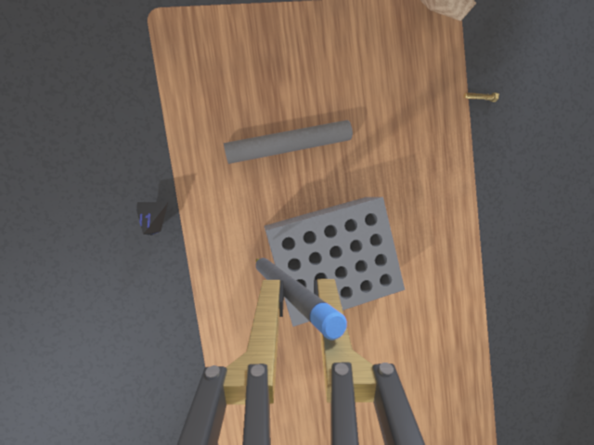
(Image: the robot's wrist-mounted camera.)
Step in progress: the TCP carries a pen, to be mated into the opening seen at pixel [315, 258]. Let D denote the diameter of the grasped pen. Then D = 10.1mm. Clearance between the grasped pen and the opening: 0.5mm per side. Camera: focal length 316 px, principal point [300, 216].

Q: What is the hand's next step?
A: Tilt the pen's back end 12° left, pivoting on its leading end. Move the pen 48 mm right and 3 mm toward the bottom of the picture. Then guide it straight in.

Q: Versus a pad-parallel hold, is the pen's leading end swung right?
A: no

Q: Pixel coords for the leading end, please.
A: [256, 259]

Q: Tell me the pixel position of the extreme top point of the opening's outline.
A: [315, 251]

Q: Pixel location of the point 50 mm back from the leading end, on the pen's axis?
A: [274, 275]

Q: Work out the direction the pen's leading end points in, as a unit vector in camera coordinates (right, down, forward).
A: [-0.35, -0.06, 0.93]

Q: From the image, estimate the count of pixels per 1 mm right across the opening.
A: 1.2

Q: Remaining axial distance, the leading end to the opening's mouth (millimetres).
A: Can't tell exactly at this size: probably 0 to 19 mm. A closer look would help.

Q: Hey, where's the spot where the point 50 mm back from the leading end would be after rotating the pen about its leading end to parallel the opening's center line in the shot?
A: [257, 276]

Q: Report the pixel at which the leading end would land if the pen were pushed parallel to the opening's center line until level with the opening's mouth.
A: [255, 256]
